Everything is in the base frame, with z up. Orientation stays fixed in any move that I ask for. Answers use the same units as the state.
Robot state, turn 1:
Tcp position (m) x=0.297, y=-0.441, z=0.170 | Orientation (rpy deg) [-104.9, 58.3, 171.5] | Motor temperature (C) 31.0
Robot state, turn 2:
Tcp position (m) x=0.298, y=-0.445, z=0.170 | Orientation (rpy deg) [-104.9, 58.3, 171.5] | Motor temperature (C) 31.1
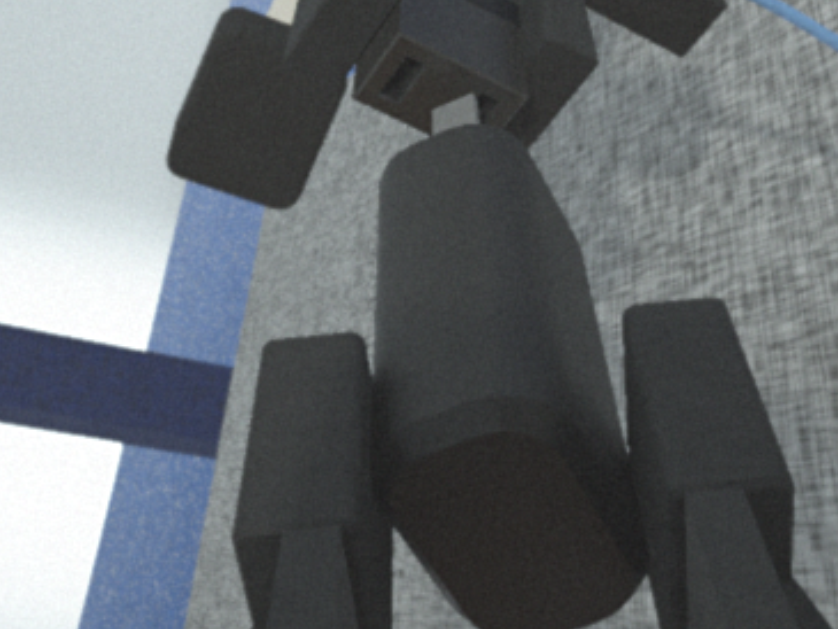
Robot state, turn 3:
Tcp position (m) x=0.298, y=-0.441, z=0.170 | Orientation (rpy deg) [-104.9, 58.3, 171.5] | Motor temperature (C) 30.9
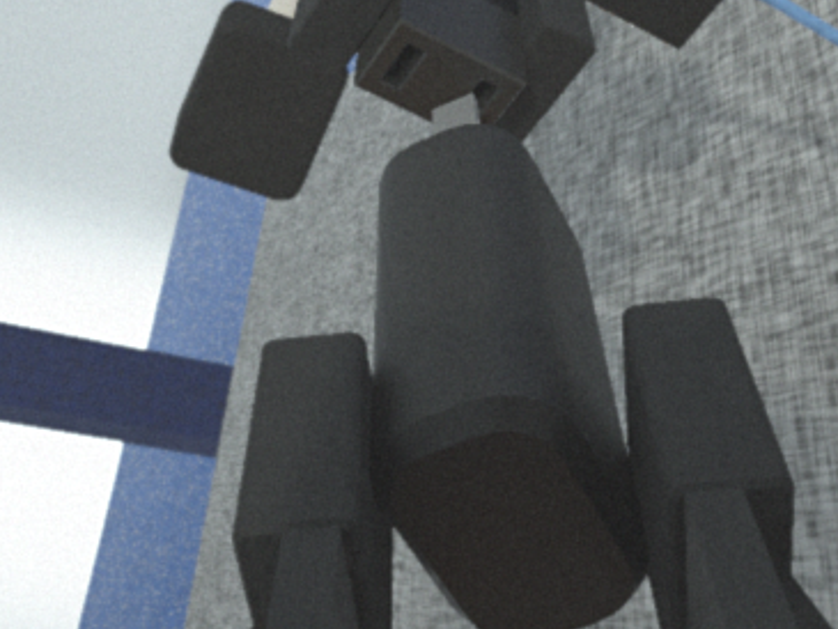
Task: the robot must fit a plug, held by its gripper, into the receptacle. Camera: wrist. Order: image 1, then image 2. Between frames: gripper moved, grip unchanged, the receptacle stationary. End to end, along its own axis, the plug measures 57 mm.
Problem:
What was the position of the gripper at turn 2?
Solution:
x=0.298, y=-0.445, z=0.170
